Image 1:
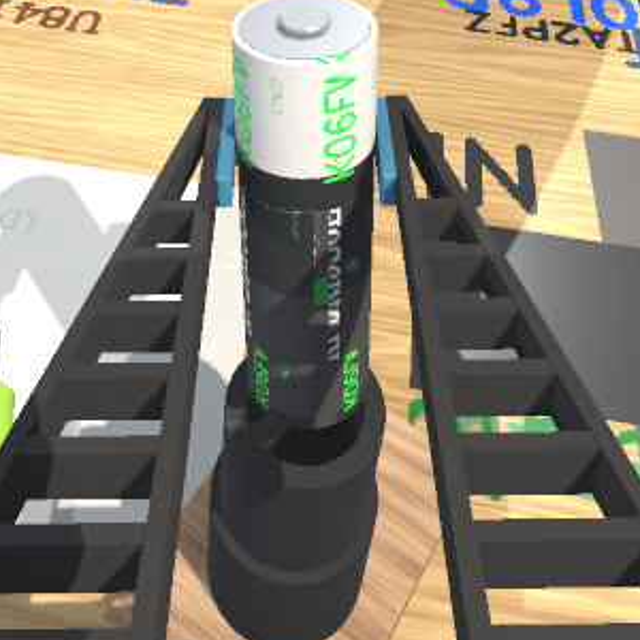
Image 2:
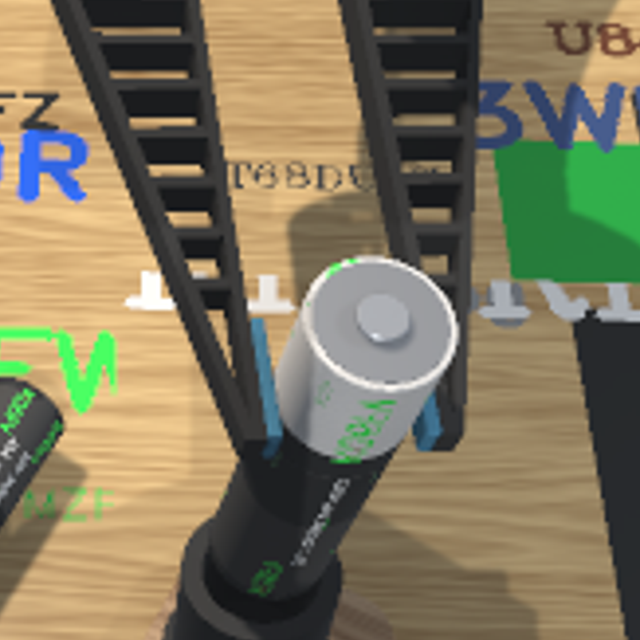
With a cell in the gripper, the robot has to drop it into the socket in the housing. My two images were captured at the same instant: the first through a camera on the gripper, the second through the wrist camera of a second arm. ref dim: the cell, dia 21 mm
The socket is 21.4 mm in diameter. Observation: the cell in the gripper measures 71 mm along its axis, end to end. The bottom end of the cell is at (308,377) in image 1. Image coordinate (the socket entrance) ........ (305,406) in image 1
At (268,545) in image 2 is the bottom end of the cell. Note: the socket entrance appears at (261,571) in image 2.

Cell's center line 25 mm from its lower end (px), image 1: (307,266)
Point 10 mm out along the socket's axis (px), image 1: (309,372)
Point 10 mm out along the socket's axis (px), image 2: (268,541)
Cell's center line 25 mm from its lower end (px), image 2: (301,478)
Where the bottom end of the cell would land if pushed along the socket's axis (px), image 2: (262,571)
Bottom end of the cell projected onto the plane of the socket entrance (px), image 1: (304,406)
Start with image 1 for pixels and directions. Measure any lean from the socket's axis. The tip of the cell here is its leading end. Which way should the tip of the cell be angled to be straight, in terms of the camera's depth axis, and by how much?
Away from the camera, 8°
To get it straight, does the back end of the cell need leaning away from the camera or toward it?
Toward the camera
